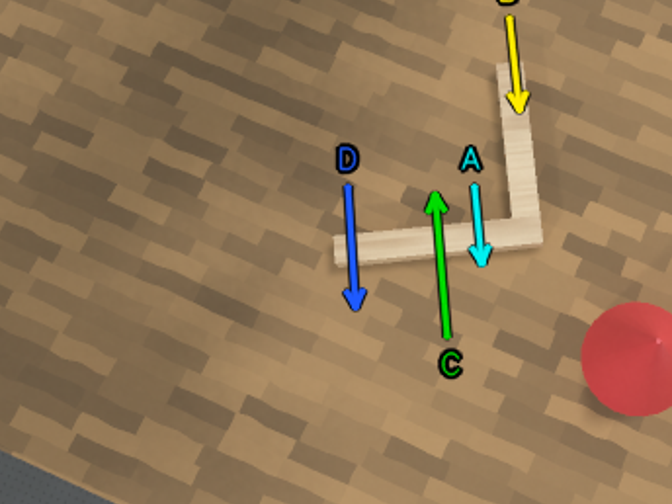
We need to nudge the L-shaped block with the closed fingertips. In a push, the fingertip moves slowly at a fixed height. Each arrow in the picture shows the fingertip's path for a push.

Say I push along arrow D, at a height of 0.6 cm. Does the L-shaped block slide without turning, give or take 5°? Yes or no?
No
